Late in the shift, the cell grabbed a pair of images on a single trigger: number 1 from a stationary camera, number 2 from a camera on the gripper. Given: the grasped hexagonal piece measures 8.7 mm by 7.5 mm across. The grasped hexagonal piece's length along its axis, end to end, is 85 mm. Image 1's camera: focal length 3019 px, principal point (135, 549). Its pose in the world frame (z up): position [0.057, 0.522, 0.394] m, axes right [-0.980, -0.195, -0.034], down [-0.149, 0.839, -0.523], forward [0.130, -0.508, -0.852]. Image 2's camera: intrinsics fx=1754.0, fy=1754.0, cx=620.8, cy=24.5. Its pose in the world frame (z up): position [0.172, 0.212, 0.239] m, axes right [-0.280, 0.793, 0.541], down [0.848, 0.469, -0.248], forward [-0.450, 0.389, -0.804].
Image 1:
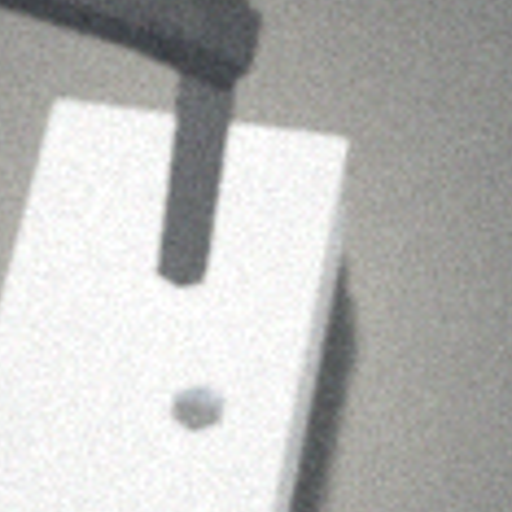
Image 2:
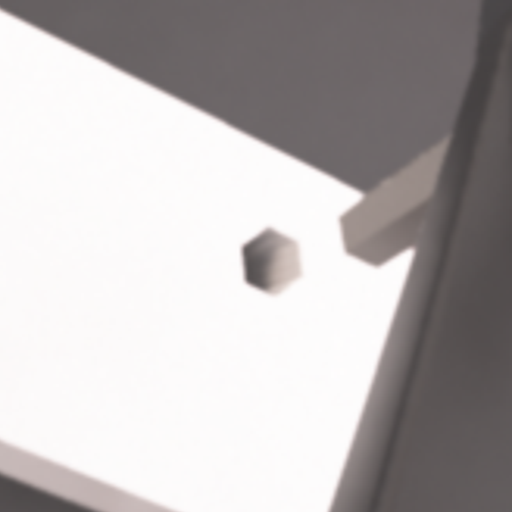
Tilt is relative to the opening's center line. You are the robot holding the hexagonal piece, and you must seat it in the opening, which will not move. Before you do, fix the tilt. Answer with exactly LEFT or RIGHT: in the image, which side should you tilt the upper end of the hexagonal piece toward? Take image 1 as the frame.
LEFT
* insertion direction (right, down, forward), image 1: [0.03, 0.52, 0.85]
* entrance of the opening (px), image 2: (273, 261)
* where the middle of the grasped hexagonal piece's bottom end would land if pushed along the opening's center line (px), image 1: (187, 401)
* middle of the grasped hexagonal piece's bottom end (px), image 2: (370, 232)
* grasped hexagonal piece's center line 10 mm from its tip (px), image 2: (408, 207)
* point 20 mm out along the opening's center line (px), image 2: (337, 238)
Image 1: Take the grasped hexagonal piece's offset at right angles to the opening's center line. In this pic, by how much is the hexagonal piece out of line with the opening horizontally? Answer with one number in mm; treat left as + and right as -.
+1.5 mm
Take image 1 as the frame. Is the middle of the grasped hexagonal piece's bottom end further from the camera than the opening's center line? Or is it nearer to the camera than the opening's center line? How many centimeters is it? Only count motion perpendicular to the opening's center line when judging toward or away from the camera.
further, 0.12 cm
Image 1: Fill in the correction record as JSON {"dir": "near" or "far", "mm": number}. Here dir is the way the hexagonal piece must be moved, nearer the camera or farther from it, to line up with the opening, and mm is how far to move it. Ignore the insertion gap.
{"dir": "near", "mm": 1.2}
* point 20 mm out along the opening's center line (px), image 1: (195, 327)
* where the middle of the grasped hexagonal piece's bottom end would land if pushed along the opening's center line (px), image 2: (262, 271)
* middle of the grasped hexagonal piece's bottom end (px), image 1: (182, 267)
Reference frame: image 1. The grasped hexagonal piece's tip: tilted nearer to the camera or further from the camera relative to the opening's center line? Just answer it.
nearer
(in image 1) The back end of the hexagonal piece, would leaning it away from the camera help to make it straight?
No
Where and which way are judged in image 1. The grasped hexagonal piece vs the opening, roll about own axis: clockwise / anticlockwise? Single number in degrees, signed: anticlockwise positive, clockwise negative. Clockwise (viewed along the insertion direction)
0
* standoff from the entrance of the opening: 3.25 cm
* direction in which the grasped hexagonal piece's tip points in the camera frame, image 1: [-0.08, 0.56, 0.83]
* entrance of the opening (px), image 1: (197, 407)
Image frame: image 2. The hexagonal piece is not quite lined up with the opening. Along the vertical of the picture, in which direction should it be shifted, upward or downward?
Upward
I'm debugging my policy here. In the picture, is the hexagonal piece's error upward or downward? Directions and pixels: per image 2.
Downward
